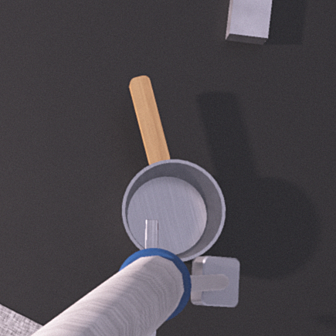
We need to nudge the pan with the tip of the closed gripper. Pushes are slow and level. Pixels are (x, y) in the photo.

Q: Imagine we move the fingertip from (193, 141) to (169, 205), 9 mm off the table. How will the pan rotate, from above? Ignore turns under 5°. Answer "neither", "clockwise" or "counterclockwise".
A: neither
